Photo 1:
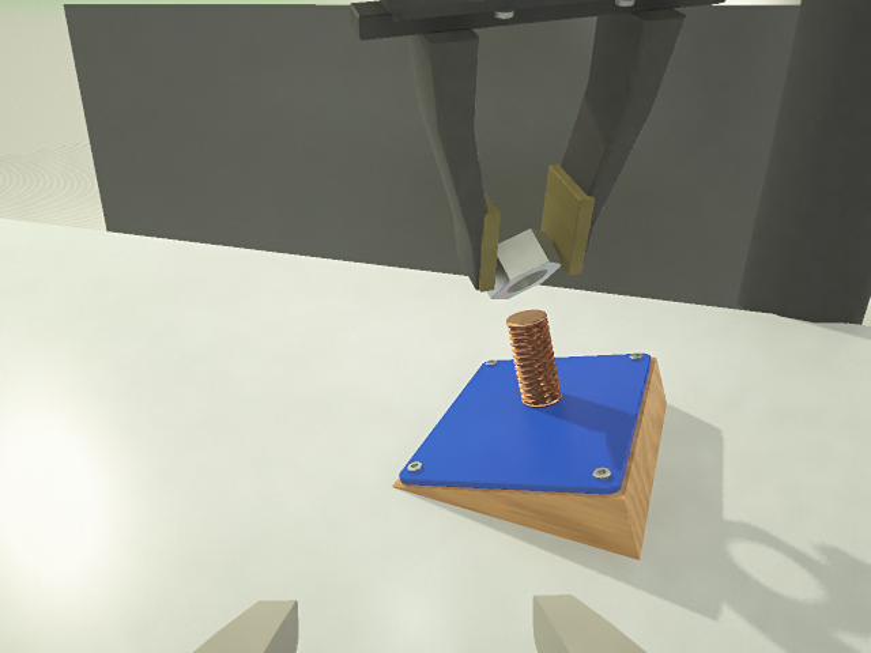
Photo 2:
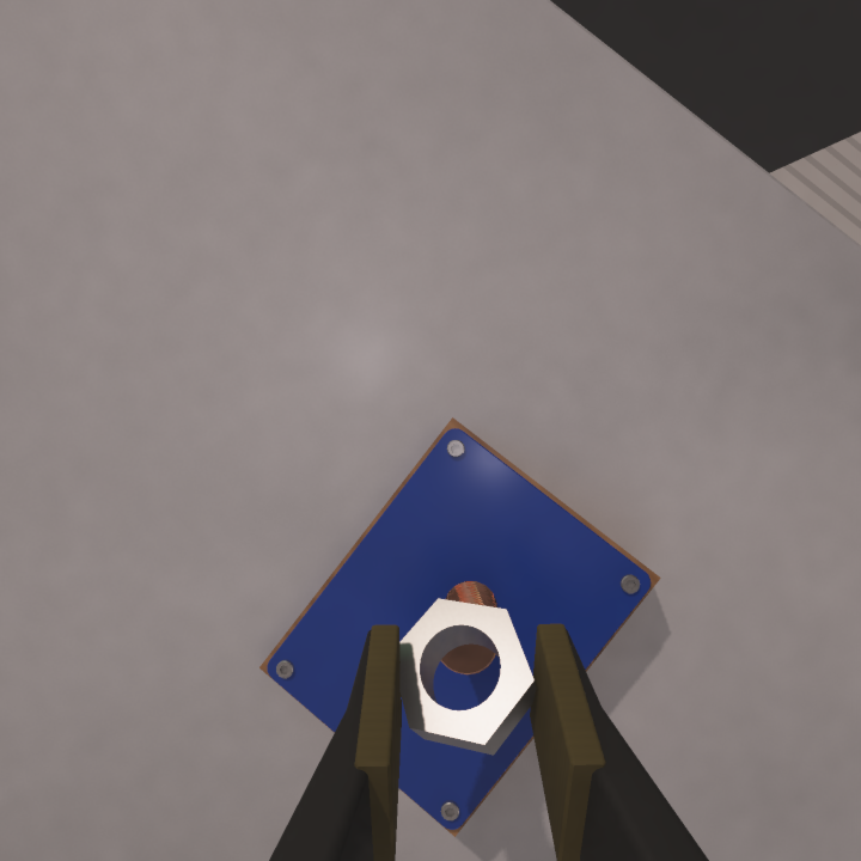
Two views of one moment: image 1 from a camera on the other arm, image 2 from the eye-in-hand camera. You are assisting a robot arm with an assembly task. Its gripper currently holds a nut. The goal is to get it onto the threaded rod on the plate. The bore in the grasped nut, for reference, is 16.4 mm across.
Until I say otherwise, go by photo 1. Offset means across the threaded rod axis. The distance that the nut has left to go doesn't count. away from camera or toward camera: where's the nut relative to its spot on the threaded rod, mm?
toward camera, 3 mm
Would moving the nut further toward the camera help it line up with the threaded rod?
No
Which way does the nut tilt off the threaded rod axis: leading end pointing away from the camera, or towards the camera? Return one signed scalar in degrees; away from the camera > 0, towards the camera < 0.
-29.4
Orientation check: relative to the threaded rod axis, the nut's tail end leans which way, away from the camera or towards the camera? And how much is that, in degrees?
Away, 29.4°
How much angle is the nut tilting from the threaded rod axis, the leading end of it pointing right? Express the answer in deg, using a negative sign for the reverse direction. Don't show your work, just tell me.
17.1
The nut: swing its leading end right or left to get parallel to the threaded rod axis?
Left
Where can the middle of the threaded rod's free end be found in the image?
[525, 316]
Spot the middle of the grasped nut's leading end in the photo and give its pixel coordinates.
[527, 281]
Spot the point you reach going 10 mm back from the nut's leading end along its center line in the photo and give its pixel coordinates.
[514, 258]
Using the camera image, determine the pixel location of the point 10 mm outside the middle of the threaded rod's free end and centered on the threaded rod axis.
[521, 291]
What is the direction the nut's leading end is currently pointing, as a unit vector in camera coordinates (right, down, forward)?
[0.43, 0.87, -0.24]
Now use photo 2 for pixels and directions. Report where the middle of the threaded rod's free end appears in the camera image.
[465, 642]
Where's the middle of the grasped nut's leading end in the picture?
[470, 682]
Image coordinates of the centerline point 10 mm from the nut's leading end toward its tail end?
[462, 670]
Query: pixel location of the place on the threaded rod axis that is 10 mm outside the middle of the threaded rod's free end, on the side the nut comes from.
[463, 656]
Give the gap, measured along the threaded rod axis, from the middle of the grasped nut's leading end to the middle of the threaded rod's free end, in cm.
1.4 cm
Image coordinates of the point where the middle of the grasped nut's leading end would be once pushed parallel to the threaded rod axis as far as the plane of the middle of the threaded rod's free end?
[472, 660]
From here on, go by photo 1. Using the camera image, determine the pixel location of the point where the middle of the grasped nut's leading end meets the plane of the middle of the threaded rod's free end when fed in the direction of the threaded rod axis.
[534, 318]
